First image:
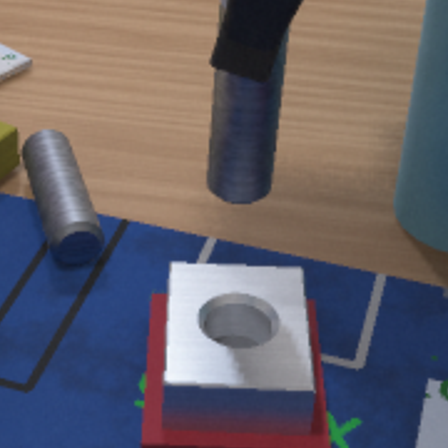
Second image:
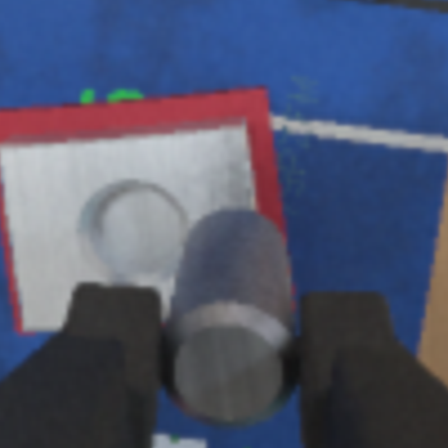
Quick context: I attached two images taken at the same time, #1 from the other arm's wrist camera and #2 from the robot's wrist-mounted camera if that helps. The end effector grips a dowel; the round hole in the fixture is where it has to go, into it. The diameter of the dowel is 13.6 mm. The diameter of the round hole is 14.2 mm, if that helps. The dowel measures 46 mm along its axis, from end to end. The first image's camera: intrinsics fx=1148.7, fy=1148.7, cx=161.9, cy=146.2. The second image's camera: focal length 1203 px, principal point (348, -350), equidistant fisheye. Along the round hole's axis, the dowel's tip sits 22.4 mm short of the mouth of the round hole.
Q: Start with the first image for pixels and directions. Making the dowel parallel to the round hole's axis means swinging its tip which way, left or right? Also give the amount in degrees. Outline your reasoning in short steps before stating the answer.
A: Tip at (238, 189)
20 mm back along its center line: (246, 109)
If it were straight, that would be at (244, 108)
The difference has a component of 1.9 px right
At about 5.01 px/mm, that's 1.9 / 5.01 = 0.4 mm
Its tail end leans asin(0.4 / 20) = 1° that way, so its tip points left
=> 1 degree right
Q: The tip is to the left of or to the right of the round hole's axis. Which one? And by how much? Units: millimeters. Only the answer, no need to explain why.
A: 2.0 mm left
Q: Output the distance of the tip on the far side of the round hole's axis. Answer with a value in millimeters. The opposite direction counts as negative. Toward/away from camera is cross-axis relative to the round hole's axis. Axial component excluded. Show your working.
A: The first image: tip at (238, 189), round hole at (238, 319)
The second image: tip at (235, 253), round hole at (134, 234)
Let g be the gap along the axis, d the offset away from the first image's camera, and s the offset to the right in the first image
s ≈ -2.0 mm
In the first image it looks 26.9 mm out along the axis: 0.75 g + 0.66 d = 26.9
In the second image it looks 13.1 mm across the axis (right is positive): 0.91 d + 0.41 s = 13.1
Solving: g = 22.4 mm, d = 15.3 mm
=> 15.3
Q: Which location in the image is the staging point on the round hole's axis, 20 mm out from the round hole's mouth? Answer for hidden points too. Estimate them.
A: (244, 244)
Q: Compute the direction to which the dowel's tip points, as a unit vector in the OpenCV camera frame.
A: [-0.04, 0.83, 0.56]
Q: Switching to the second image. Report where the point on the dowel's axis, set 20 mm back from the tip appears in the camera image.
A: (232, 296)
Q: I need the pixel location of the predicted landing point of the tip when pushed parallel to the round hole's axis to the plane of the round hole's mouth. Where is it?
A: (236, 218)
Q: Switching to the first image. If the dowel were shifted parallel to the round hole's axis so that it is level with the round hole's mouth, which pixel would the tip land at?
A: (232, 272)
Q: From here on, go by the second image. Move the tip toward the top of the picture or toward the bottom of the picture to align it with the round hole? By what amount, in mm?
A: 3.0 mm down
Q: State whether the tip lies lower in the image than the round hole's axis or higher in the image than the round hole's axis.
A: Higher
